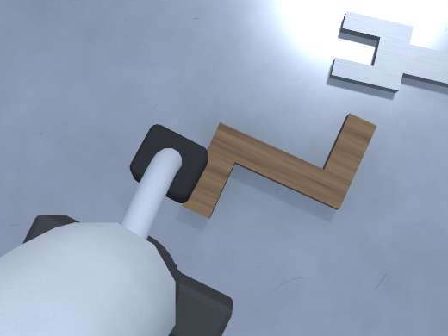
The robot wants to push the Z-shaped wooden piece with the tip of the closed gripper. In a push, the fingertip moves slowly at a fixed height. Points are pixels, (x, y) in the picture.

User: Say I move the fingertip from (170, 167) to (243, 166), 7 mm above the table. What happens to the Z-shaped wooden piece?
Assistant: It slides along with almost no turn.

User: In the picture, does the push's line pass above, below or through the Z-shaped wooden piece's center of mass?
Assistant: Through it

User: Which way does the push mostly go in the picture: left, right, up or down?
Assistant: right
